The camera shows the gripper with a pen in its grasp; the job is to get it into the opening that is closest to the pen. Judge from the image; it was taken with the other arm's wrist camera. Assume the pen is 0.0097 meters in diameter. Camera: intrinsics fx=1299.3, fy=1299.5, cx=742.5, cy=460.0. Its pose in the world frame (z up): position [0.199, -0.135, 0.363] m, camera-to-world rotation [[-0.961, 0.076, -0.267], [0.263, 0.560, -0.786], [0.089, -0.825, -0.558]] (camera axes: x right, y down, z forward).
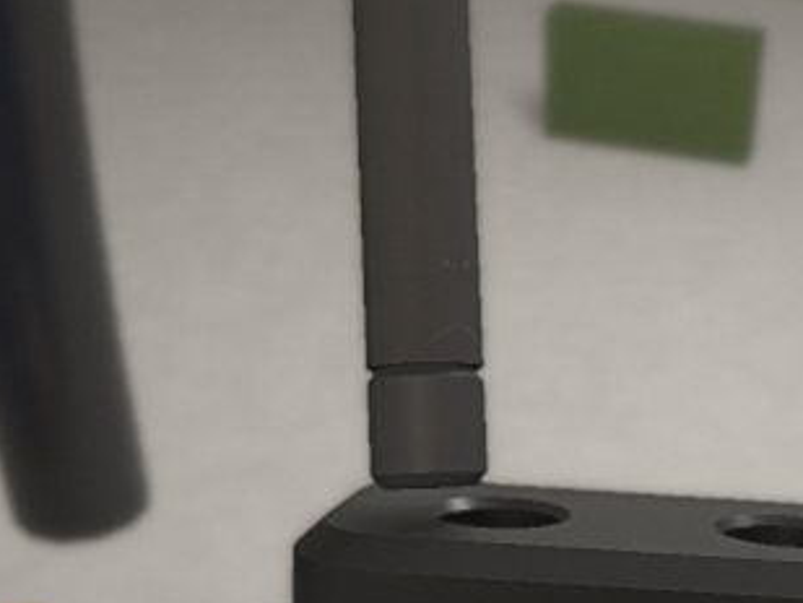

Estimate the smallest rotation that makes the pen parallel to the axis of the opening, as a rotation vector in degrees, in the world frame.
[-14, -2, -2]

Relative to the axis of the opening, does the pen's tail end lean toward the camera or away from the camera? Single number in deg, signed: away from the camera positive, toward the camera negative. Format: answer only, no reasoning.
13

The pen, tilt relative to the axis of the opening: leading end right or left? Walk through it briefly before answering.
Leading end at (430, 486)
30 mm back along its center line: (415, 123)
If it were straight, that would be at (441, 108)
The difference has a component of 28.6 px left
At about 12.91 px/mm, that's 28.6 / 12.91 = 2.2 mm
Its tail end leans asin(2.2 / 30) = 4° that way, so its leading end points right
Answer: right

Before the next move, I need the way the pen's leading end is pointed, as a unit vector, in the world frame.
[0.04, 0.60, -0.80]

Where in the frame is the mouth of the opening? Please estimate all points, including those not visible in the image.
(499, 512)

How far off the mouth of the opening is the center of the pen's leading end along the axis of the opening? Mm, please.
2.6 mm

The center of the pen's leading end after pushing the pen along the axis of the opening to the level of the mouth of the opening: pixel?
(429, 517)
